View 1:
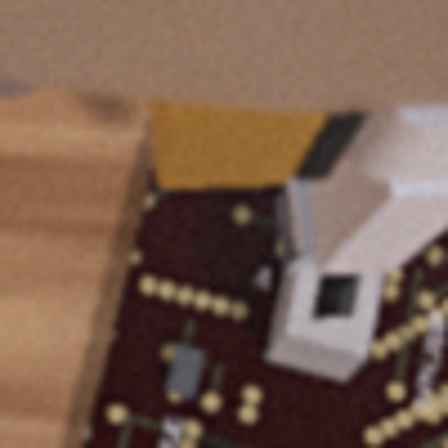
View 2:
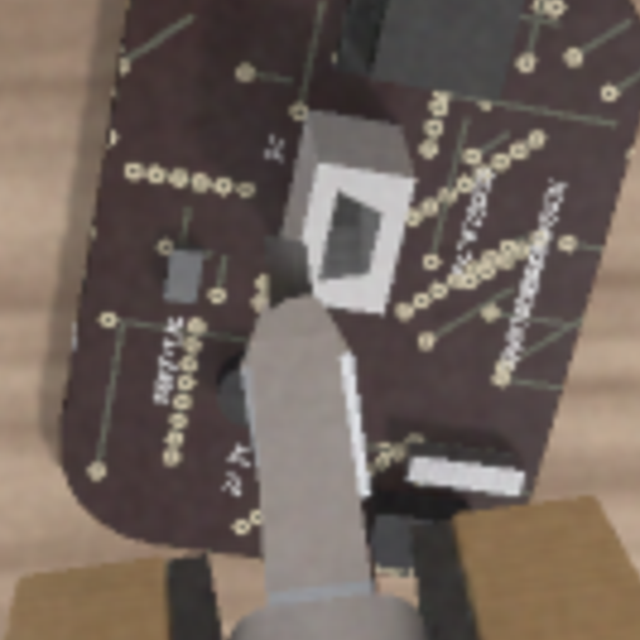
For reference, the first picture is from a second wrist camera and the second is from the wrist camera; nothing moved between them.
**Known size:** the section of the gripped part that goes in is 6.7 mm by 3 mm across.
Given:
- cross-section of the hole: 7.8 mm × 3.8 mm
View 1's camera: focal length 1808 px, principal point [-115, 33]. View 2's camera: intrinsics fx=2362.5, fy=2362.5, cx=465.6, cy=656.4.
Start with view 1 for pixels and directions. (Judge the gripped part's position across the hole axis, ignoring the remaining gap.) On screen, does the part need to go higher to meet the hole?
No

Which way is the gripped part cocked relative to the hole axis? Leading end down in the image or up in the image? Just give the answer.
Up

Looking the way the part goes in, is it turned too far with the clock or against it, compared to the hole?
Against it

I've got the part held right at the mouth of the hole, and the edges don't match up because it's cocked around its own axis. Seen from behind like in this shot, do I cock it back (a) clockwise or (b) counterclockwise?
a

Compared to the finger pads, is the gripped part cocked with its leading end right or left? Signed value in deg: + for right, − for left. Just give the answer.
1

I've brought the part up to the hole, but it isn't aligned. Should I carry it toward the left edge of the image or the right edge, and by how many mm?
The right edge, 5.2 mm
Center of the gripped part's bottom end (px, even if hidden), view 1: [295, 239]
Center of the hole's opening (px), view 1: [338, 285]
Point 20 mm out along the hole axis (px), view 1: [387, 224]
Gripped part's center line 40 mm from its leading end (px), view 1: [392, 115]
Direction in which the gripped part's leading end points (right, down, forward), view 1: [0.05, 0.32, 0.95]
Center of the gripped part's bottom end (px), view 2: [288, 265]
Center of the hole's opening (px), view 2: [351, 240]
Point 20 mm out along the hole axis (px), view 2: [377, 361]
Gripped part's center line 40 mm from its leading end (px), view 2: [323, 594]
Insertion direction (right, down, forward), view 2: [-0.13, -0.57, 0.81]
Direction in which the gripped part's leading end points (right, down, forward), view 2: [-0.11, -0.63, 0.77]
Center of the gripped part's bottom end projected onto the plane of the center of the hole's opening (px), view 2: [281, 220]
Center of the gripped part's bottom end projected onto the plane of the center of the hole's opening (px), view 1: [280, 263]
